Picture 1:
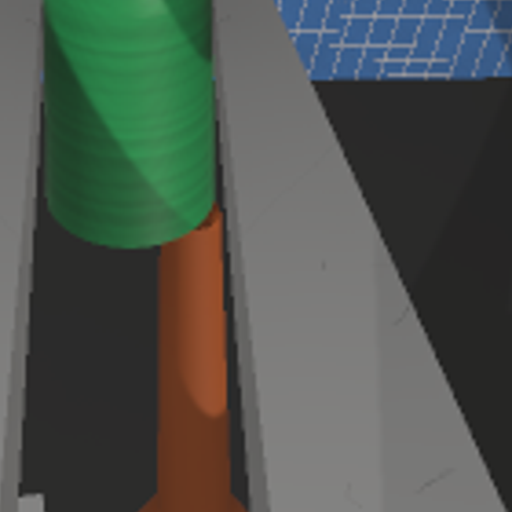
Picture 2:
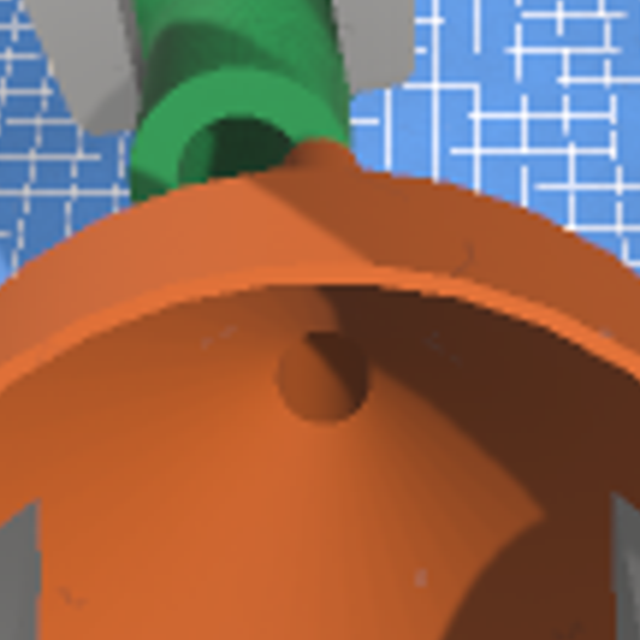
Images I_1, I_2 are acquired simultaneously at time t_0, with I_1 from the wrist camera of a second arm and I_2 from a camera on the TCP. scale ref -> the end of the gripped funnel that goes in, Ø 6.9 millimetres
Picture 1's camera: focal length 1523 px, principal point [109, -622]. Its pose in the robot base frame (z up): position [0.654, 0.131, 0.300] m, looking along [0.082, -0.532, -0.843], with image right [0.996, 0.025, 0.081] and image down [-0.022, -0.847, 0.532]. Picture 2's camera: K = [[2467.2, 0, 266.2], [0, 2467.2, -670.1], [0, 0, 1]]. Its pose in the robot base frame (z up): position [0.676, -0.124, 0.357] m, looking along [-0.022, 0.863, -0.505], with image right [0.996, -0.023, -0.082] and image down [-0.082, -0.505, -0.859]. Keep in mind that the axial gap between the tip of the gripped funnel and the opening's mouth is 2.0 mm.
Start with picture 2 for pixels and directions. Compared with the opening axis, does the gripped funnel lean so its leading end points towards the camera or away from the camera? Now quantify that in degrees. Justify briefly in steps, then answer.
Leading end at [320, 177]
50 mm back along its center line: [327, 589]
If it were straight, that would be at [327, 615]
The difference has a component of 25.4 px towards the camera
At about 20.19 px/mm, that's 25.4 / 20.19 = 1.3 mm
Its tail end leans asin(1.3 / 50) = 1° that way, so its leading end points away from the camera
Answer: 1° away
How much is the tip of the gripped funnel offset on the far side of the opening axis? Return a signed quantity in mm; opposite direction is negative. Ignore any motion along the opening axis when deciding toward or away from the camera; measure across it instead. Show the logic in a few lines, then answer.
Picture 2: leading end at [320, 177], opening at [240, 178]
Picture 1: leading end at [190, 211], opening at [130, 191]
Let g be the gap along the axis, d the offset away from picture 2's camera, and s the offset to the right in picture 2
s ≈ 5.5 mm
In picture 2 it looks -0.4 mm out along the axis: 0.39 g + 0.92 d - 0.04 s = -0.4
In picture 1 it looks 1.7 mm out along the axis: 0.83 g - 0.55 d - 0.11 s = 1.7
Solving: g = 2.1 mm, d = -1.1 mm
Answer: -1.1
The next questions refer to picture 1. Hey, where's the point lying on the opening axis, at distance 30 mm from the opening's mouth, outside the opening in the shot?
[133, 489]
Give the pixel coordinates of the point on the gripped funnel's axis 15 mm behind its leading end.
[192, 364]
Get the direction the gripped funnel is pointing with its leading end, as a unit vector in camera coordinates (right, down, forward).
[-0.02, -1.00, -0.08]
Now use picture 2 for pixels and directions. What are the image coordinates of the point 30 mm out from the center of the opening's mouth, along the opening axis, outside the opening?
[226, 399]
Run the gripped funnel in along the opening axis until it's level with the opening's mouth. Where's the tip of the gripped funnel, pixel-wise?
[320, 165]
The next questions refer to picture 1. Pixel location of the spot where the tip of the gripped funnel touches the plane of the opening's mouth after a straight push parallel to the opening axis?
[190, 191]
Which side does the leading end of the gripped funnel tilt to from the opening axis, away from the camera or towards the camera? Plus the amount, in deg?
1° away
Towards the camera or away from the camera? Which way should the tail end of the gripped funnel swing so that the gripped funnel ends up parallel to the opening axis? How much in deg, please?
1° away
